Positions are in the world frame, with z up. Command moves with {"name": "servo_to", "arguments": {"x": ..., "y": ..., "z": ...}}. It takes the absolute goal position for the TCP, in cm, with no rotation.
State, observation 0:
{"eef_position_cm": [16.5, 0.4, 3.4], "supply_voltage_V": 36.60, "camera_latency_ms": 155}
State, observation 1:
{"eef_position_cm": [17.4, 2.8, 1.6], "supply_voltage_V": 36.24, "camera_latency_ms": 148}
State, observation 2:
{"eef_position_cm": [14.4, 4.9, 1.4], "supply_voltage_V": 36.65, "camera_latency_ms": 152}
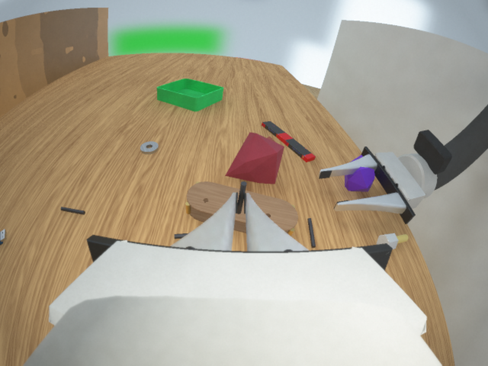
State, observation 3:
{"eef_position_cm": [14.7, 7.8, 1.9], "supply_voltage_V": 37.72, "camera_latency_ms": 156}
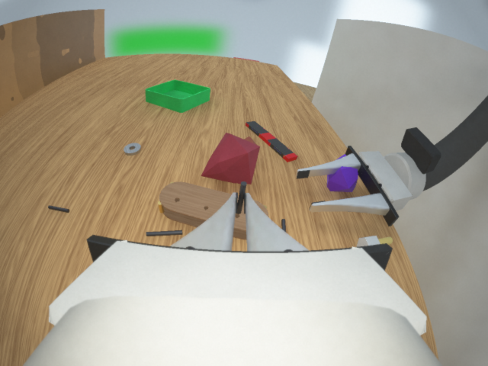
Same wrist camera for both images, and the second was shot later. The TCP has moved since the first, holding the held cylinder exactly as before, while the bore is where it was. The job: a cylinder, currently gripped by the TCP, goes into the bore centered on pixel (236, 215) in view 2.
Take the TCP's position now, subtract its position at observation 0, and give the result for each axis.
[-1.8, 7.4, -1.5]

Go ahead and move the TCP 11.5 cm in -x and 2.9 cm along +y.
{"name": "servo_to", "arguments": {"x": 3.2, "y": 10.7, "z": 1.9}}
